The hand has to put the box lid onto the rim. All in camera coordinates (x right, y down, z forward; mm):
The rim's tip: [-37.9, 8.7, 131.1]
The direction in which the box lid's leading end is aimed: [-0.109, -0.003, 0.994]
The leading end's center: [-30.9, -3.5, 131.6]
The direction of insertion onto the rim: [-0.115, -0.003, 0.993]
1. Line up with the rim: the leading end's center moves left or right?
Left

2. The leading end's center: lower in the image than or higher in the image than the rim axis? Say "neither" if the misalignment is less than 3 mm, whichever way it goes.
Higher

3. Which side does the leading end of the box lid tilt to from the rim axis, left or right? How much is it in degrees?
0 degrees

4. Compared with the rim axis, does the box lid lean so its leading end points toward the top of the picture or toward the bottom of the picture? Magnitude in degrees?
0 degrees
